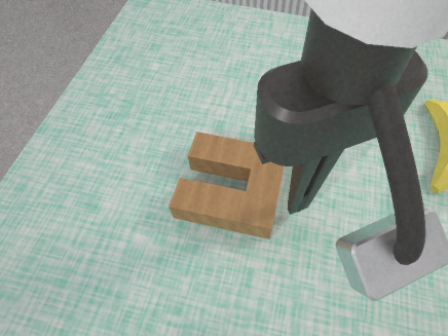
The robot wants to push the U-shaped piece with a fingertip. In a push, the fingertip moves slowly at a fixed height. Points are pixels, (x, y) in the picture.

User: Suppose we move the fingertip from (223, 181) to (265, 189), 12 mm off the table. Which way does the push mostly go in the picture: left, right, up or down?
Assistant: right

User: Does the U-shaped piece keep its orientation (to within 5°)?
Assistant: Yes.
